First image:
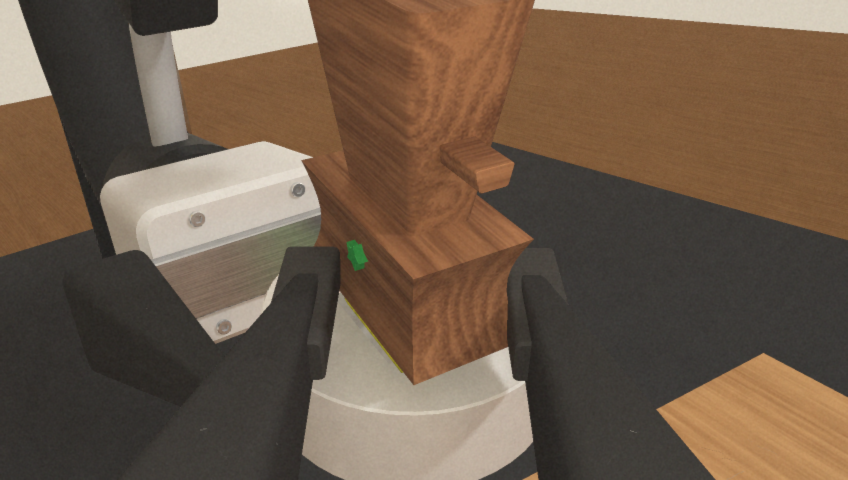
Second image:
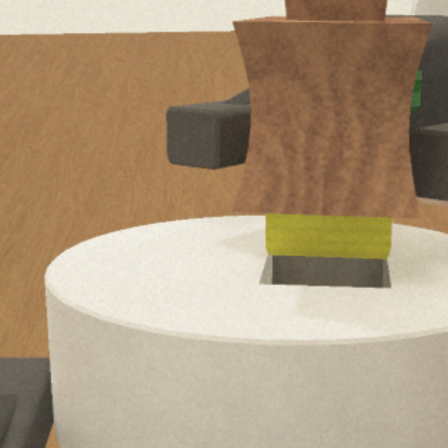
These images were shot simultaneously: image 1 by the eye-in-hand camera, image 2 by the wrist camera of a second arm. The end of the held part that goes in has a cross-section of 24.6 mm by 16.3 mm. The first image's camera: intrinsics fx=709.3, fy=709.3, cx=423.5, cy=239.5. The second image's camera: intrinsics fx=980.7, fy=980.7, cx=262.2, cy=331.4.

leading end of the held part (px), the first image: (407, 324)
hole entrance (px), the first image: (394, 314)
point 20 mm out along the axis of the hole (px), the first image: (392, 233)
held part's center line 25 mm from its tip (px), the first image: (407, 217)
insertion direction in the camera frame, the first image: [-0.01, 0.84, 0.55]
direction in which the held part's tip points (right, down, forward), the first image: [-0.01, 0.84, 0.55]
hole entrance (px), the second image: (326, 261)
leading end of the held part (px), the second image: (331, 236)
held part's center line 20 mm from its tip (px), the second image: (336, 92)
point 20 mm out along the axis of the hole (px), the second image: (331, 112)
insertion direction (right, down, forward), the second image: [-0.01, 0.95, 0.32]
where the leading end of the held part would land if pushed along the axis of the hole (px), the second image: (330, 250)
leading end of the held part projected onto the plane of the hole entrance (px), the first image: (407, 331)
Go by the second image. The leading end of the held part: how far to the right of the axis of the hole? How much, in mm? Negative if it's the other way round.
1
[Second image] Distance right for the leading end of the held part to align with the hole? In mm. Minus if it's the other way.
-1
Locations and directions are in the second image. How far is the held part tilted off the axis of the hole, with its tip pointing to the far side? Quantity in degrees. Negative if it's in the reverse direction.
0.0
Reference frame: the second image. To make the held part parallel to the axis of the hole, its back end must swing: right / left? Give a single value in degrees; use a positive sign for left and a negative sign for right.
0.0
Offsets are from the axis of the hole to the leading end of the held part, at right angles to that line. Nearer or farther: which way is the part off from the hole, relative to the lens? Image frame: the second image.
Farther
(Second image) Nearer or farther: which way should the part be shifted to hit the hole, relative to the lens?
Nearer
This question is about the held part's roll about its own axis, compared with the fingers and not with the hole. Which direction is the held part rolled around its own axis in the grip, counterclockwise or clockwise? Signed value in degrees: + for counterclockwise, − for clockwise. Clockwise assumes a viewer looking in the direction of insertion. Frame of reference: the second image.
30.0
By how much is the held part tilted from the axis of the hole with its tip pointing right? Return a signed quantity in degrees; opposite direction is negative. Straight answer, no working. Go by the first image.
0.0
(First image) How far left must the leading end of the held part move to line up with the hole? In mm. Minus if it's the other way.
3
